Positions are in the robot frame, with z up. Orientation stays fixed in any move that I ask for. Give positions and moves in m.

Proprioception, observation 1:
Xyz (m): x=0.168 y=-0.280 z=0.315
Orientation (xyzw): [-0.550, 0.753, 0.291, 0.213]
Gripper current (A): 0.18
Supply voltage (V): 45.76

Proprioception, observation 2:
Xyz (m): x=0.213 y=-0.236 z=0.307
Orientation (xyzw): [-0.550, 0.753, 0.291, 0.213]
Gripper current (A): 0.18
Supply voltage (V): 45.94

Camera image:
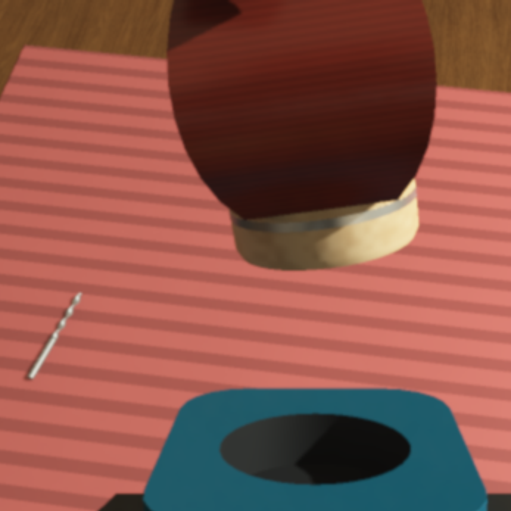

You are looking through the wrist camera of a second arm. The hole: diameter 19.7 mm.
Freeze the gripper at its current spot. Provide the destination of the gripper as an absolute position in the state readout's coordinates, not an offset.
x=0.213 y=-0.236 z=0.307
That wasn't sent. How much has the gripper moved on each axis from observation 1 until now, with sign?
x=0.045 y=0.044 z=-0.008
